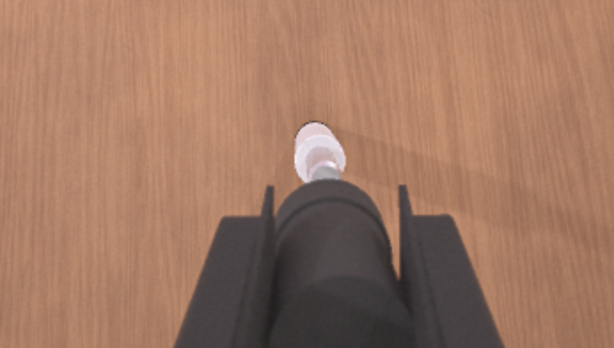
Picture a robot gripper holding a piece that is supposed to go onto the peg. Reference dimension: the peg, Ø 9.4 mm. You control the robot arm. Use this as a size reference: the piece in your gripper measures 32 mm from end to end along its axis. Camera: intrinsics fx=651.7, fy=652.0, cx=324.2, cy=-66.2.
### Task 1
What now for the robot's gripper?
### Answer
Swing the piece's rear end 9 degrees up in the image, pivoting on its leading end. Move the piece 2.4 mm right and 0.9 mm down in the image. Then push it straight on.
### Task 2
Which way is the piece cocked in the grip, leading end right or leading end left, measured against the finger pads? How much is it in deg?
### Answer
4 degrees left
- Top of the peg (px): [325, 180]
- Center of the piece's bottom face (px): [327, 235]
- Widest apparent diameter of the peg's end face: 30 px
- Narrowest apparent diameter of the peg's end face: 28 px
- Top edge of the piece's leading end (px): [328, 177]
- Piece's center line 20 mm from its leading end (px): [336, 297]
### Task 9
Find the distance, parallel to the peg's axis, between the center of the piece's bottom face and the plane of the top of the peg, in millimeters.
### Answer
Can't tell exactly from nearly end-on: probably 57 to 76 mm. A side view would settle it.
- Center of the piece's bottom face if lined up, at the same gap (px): [343, 241]
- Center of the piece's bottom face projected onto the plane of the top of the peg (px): [316, 176]
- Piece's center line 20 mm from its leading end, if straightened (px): [335, 271]
